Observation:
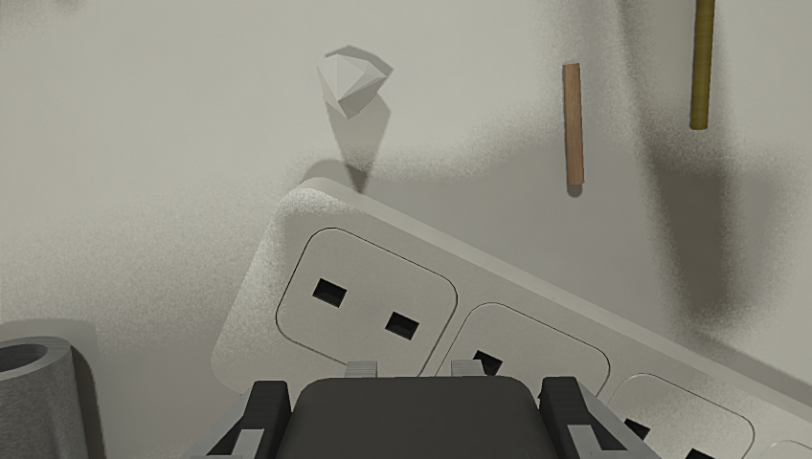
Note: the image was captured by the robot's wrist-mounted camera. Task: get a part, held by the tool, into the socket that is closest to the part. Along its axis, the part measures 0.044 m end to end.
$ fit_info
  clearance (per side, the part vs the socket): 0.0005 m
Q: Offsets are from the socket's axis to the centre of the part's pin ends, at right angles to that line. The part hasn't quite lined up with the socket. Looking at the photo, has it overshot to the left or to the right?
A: It has overshot to the right.
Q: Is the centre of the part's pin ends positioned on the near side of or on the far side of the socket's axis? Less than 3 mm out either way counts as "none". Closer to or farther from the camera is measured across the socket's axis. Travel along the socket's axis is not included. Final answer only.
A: none
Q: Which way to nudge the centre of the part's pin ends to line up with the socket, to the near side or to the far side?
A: Far side
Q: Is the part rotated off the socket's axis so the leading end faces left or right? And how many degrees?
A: 0°
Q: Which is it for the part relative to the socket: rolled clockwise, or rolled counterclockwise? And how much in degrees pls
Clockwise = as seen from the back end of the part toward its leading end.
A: 27° counterclockwise
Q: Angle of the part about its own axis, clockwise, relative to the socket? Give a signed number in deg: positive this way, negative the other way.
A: -27
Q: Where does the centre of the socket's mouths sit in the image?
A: (366, 309)
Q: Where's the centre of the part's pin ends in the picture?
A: (414, 367)
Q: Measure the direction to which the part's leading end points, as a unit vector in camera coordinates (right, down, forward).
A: [0.01, -0.23, 0.97]
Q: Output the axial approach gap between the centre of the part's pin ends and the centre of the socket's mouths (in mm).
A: 34.8
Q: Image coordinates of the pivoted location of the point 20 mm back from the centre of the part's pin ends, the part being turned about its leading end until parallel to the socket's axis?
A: (415, 419)
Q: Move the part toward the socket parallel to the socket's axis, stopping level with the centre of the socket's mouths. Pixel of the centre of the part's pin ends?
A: (413, 309)
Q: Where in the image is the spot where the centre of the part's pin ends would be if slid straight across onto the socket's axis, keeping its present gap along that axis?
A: (353, 367)
